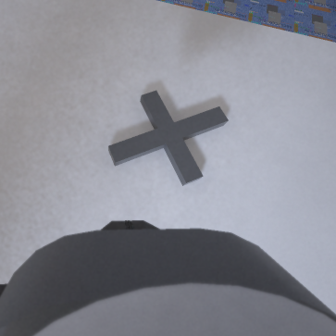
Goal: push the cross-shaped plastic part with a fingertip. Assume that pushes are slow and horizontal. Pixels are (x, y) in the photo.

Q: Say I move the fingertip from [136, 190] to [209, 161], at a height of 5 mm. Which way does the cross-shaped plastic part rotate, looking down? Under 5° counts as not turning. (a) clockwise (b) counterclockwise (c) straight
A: b
